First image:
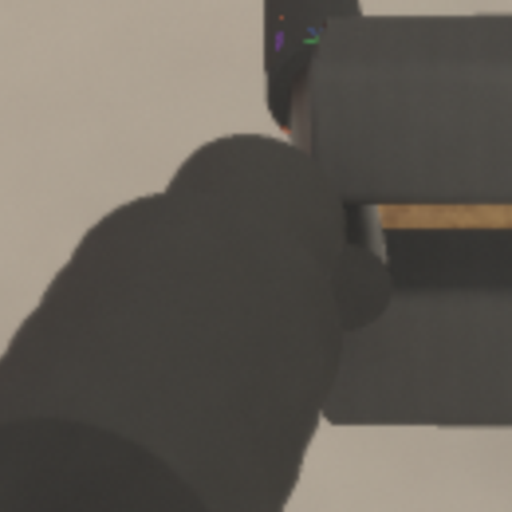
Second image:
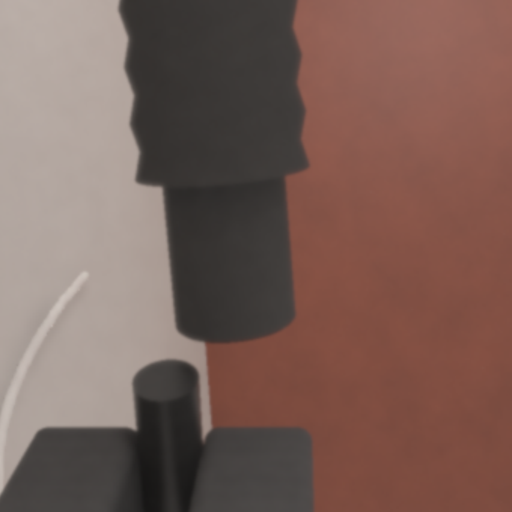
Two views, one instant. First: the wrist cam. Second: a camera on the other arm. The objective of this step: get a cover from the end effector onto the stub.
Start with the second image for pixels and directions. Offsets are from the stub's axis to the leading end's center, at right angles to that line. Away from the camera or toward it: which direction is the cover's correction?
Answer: Toward the camera.
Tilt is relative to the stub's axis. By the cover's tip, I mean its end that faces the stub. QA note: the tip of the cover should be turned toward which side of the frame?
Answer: Left
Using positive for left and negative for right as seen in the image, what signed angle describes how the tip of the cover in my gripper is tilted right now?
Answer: -2°
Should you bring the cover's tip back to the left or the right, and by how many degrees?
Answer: The left, 2°
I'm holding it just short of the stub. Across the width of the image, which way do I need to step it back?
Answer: To the left.
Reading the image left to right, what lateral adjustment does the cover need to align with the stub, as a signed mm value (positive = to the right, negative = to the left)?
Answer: -7.1 mm
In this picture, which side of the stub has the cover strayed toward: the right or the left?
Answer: It has strayed toward the right.
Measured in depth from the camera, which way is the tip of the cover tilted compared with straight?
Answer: Toward the camera
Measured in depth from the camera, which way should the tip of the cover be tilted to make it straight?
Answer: Away from the camera
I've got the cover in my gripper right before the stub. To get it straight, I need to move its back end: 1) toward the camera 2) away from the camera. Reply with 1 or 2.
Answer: 1
